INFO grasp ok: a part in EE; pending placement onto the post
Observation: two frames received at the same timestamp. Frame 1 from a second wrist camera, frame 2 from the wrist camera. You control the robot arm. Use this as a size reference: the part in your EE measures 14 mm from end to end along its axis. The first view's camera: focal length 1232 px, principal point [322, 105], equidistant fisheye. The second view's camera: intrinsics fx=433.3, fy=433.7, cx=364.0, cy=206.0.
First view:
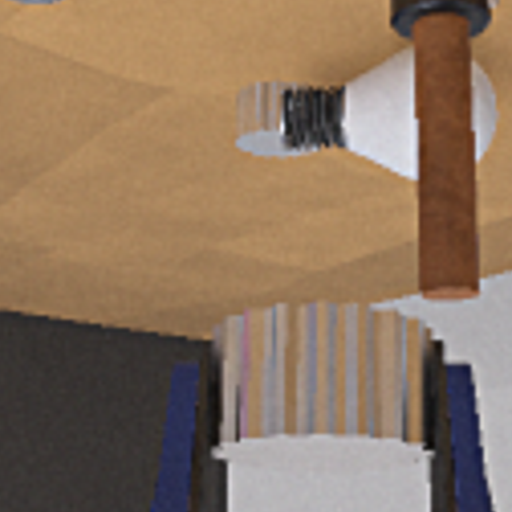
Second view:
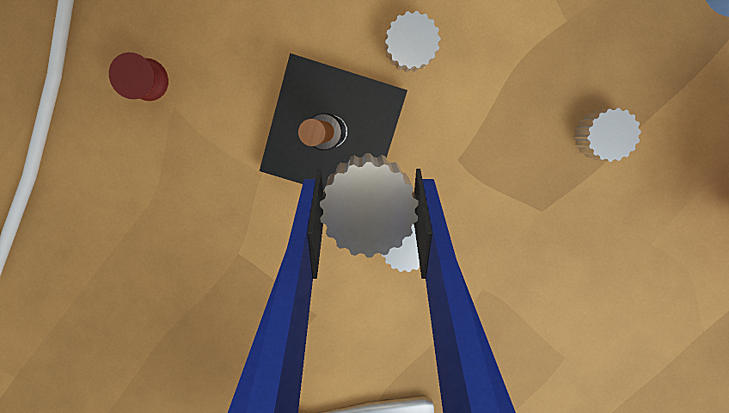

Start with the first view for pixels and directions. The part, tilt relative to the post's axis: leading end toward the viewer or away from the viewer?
Away
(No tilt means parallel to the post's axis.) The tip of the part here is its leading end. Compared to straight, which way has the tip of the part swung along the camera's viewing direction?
Away from the camera
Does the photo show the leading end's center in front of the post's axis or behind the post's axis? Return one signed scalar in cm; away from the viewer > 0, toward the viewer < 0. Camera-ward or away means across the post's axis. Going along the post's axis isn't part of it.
-1.88
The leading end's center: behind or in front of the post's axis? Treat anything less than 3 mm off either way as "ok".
In front
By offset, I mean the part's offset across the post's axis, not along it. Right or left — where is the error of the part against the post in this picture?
Left
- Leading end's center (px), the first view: [323, 334]
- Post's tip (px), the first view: [450, 295]
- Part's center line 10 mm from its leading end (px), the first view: [322, 420]
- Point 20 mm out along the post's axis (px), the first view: [453, 449]
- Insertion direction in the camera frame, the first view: [0.00, -0.94, 0.35]
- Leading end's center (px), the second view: [368, 197]
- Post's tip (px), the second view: [311, 132]
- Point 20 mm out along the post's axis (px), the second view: [302, 133]
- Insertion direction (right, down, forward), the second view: [0.00, -0.18, 0.98]
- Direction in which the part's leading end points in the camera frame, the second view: [-0.01, -0.28, 0.96]
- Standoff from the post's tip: 0.81 cm
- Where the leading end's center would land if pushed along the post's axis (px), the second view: [368, 192]
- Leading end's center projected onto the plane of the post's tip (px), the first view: [323, 264]
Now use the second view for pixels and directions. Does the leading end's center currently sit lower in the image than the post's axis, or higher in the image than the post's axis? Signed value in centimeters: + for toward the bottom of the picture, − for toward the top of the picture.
1.79
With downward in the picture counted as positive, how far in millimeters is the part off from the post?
+17.9 mm
